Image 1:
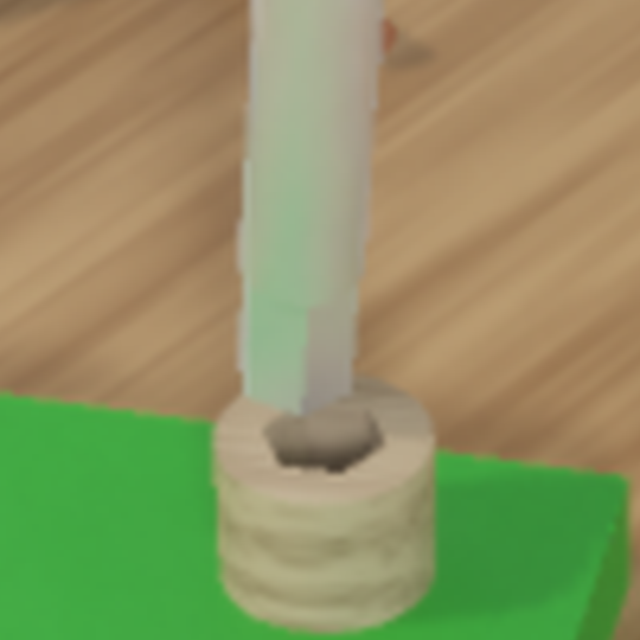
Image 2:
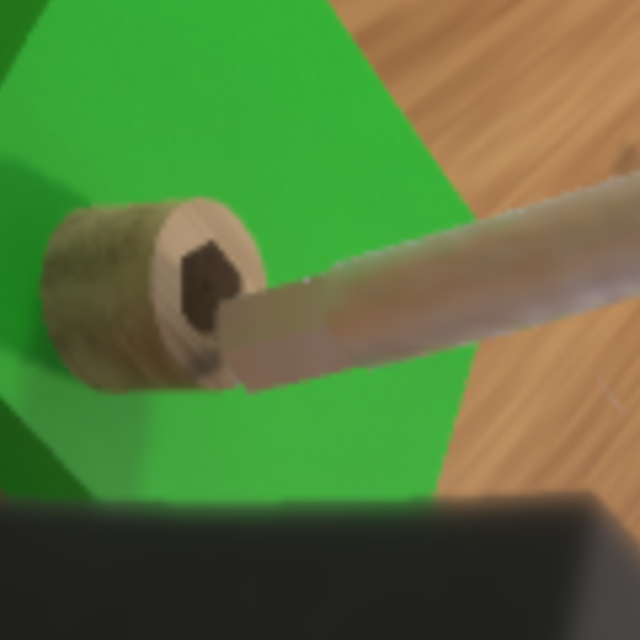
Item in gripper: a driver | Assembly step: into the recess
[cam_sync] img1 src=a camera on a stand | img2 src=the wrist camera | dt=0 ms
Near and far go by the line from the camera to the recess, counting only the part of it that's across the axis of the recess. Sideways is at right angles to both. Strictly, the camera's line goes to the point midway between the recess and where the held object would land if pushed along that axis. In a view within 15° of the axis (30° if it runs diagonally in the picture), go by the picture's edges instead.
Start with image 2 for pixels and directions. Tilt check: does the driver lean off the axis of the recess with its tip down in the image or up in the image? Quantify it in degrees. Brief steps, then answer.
Tip at (243, 344)
20 mm back along its center line: (480, 281)
If it were straight, that would be at (490, 328)
The difference has a component of 48.3 px up in the image
At about 15.2 px/mm, that's 48.3 / 15.2 = 3.2 mm
Its rear end leans asin(3.2 / 20) = 9° that way, so its tip points down in the image
Final answer: down, 9 degrees
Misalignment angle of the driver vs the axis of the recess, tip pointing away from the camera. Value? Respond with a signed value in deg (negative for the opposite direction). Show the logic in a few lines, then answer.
If it were straight, the driver would be seen about 53° from end-on
It's seen about 54° from end-on
Its rear end leans 54 - 53 = 1° farther from the camera, so its tip points closer to the camera
Final answer: -1
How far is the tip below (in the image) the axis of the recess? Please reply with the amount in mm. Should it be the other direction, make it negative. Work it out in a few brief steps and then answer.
Tip at (243, 344), recess at (212, 294)
Gap along the axis ≈ 2.1 mm
Pushed straight in, it lands at (219, 345)
Its miss has a component of 52.0 px down in the image
Scale that way ≈ 14.24 px/mm
Offset = 52.0 / 14.24 = 3.7 mm
Final answer: 3.7
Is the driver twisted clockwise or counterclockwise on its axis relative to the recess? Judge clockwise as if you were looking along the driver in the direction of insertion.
clockwise
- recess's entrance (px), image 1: (323, 436)
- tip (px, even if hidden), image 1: (294, 378)
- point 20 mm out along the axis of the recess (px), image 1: (315, 172)
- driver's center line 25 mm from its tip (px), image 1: (313, 81)
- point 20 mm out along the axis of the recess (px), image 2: (454, 276)
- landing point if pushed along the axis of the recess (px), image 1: (295, 406)
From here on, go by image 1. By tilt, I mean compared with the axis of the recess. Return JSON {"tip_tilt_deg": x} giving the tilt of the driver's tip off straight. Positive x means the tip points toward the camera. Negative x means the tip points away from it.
{"tip_tilt_deg": -8}
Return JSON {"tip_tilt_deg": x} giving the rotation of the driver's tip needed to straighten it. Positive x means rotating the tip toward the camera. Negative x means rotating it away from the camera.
{"tip_tilt_deg": 8}
